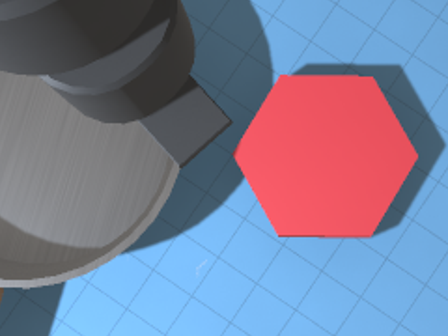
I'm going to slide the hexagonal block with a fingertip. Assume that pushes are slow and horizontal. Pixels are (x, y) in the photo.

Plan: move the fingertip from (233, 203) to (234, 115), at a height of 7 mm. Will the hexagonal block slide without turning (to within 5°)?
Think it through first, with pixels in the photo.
In the photo, it goes mostly up.
The center of mass is at (325, 157).
The push's line passes left of the center of mass.
Pushing up, left of the center of mass, turns it clockwise.
Answer: No.
